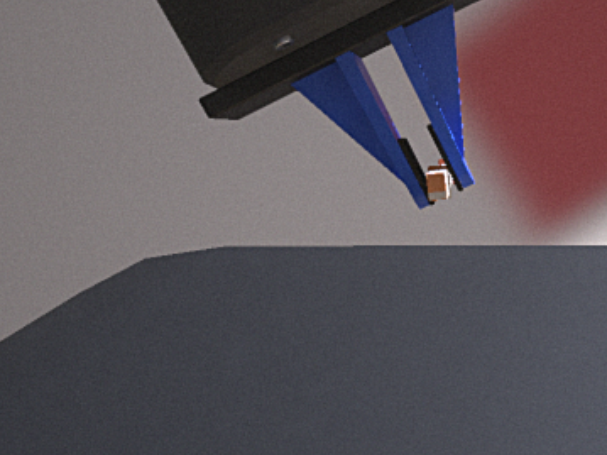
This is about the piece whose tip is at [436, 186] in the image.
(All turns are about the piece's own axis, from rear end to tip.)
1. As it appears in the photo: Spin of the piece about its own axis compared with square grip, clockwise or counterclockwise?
clockwise
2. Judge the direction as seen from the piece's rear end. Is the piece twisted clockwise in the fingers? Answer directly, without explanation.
no
